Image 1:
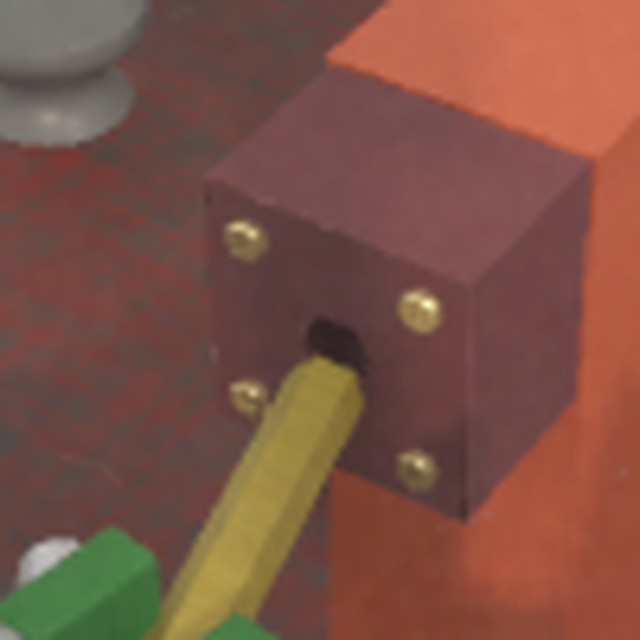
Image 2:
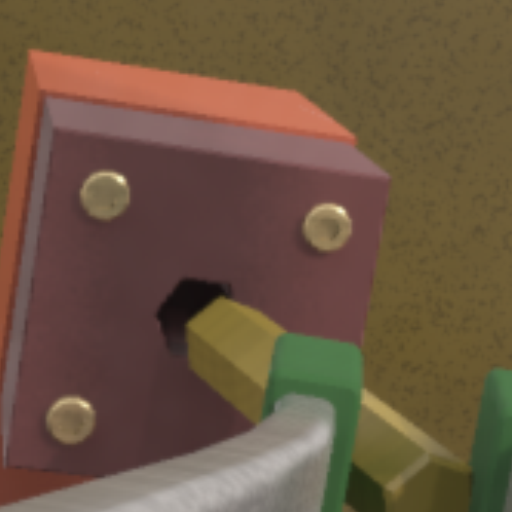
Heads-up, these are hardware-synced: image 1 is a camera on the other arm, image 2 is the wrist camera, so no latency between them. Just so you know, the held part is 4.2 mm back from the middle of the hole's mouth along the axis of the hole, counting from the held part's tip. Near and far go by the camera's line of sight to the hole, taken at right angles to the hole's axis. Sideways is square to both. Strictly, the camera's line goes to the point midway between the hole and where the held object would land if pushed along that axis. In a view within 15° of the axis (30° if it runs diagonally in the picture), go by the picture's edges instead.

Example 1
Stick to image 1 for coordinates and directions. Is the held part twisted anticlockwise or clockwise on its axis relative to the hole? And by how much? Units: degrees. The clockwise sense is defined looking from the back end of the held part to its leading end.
Clockwise, 15 degrees
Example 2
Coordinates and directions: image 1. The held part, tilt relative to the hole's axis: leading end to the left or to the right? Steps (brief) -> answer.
Leading end at [328, 384]
30 mm back along its center line: [221, 586]
If it were straight, that would be at [156, 559]
The difference has a component of 65.0 px to the right
At about 10.57 px/mm, that's 65.0 / 10.57 = 6.1 mm
Its back end leans asin(6.1 / 30) = 12° that way, so its leading end points to the left
So: Left
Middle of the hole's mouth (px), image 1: [336, 351]
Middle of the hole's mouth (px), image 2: [199, 319]
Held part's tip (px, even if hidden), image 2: [222, 337]
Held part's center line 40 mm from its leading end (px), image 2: [397, 478]
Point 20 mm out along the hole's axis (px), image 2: [223, 370]
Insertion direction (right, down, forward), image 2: [-0.17, -0.22, 0.96]
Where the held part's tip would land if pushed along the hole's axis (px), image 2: [217, 327]
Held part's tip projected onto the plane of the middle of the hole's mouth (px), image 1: [351, 362]
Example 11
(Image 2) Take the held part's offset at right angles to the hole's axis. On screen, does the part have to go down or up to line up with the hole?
Up
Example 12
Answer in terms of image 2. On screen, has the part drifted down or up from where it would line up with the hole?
Down
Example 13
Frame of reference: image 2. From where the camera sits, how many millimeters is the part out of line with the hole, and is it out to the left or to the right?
1.7 mm, to the right
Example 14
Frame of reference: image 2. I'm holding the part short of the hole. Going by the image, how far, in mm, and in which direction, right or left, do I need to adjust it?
1.7 mm, left
